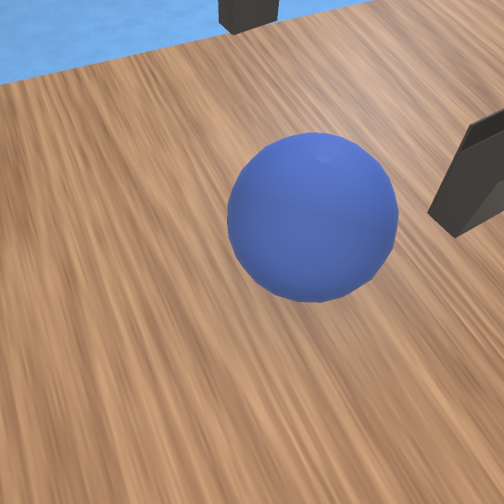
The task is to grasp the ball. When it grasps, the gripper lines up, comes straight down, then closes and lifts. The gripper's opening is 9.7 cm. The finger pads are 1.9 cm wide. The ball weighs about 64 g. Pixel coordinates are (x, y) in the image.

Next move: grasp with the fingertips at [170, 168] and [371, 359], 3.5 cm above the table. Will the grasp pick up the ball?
No
